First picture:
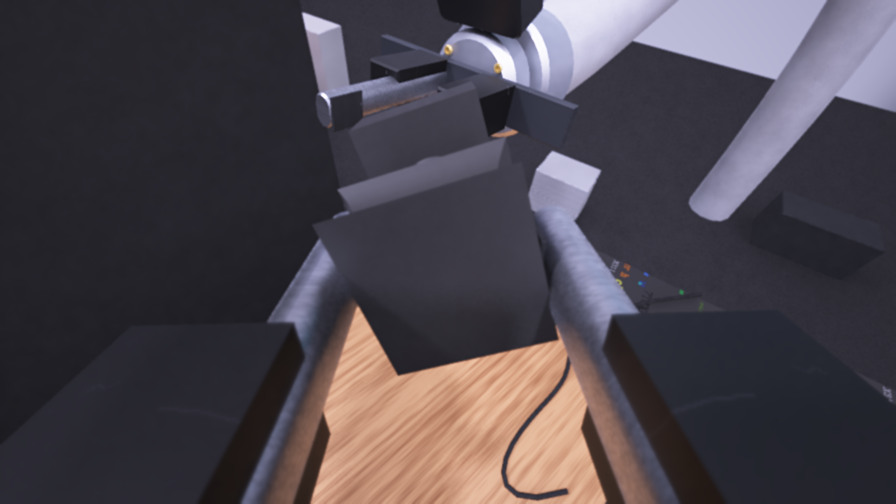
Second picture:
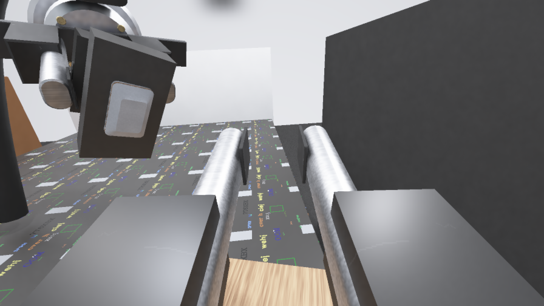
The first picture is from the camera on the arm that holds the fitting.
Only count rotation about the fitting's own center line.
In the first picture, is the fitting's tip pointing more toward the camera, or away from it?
away
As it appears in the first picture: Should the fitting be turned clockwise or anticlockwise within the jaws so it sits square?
clockwise
